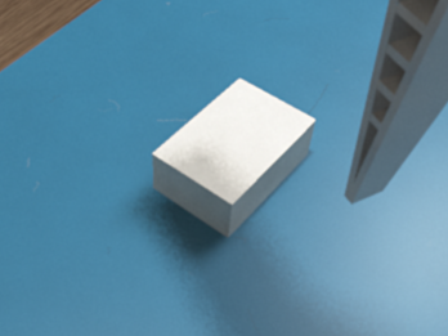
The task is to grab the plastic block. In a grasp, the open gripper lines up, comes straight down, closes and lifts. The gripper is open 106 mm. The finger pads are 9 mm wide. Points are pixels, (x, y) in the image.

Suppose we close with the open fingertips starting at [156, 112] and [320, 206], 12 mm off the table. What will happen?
It's held firmly, and lifts cleanly.
